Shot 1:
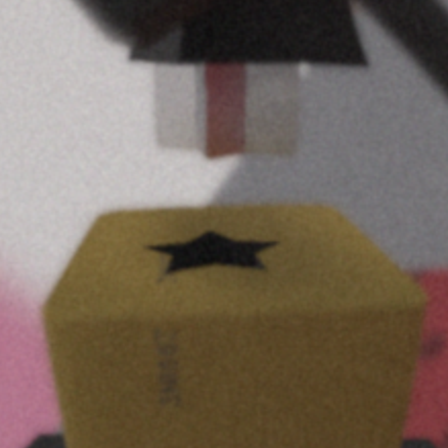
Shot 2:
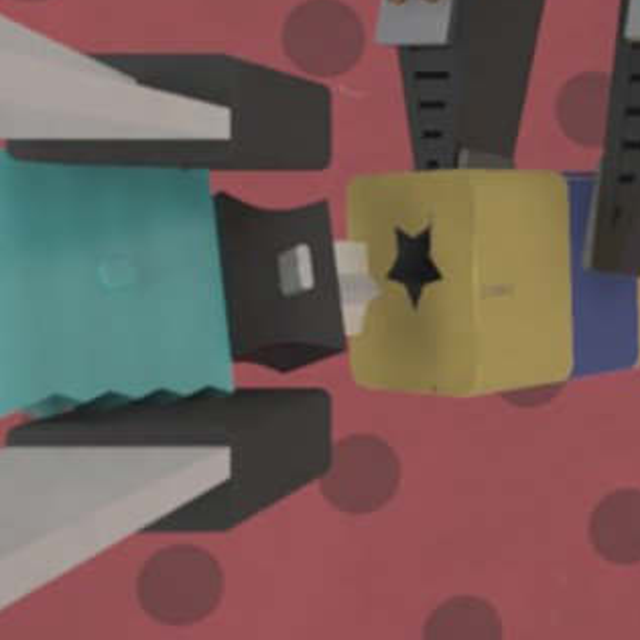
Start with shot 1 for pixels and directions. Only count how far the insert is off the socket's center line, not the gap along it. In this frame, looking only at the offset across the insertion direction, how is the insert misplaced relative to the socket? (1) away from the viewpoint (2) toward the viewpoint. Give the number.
1
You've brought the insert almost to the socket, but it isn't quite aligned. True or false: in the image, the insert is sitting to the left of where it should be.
False
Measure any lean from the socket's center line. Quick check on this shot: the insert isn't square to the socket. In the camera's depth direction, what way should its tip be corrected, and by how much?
Toward the camera, 4°
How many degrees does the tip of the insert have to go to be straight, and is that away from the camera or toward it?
4°, toward the camera
